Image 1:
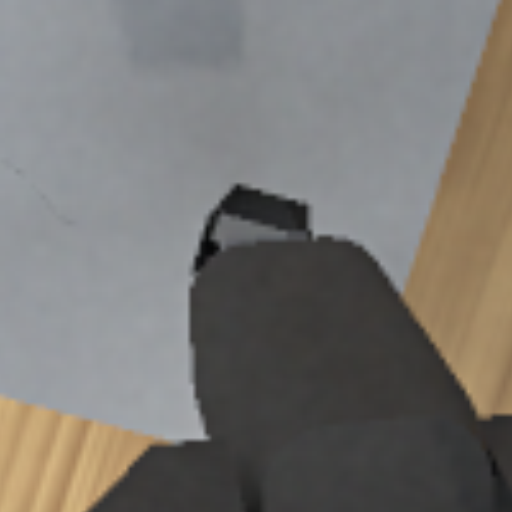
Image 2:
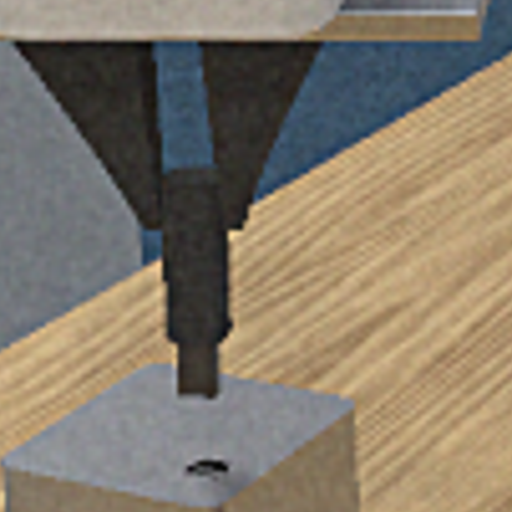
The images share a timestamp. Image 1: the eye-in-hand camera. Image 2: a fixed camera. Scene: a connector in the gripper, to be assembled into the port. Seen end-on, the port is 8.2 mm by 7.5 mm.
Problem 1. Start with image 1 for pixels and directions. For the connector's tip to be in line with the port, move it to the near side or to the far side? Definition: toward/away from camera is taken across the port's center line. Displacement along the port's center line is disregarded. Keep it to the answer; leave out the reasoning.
far side
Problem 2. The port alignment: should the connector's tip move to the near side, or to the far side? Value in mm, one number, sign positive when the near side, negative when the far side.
-1.5
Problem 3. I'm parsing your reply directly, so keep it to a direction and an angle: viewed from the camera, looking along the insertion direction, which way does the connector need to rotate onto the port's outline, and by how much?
clockwise 20°
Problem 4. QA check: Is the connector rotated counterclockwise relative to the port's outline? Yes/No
Yes
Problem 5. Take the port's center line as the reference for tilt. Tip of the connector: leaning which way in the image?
Left
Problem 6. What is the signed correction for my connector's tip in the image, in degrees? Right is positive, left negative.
2°
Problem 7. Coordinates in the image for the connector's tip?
[266, 287]
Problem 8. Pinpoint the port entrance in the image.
[257, 240]
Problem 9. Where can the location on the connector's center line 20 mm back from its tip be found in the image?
[307, 375]
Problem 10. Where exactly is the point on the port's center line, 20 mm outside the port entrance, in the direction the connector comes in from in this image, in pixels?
[285, 322]
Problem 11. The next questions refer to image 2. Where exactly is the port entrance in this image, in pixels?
[208, 468]
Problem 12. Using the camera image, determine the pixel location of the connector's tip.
[201, 391]
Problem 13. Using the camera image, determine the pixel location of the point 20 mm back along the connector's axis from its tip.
[197, 297]
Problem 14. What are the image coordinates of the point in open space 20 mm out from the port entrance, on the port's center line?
[202, 377]
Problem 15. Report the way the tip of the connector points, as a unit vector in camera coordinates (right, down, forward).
[0.02, 0.92, 0.40]
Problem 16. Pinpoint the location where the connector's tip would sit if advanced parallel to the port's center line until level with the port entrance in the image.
[206, 465]
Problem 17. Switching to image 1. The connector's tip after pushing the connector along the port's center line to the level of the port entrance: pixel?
[245, 224]
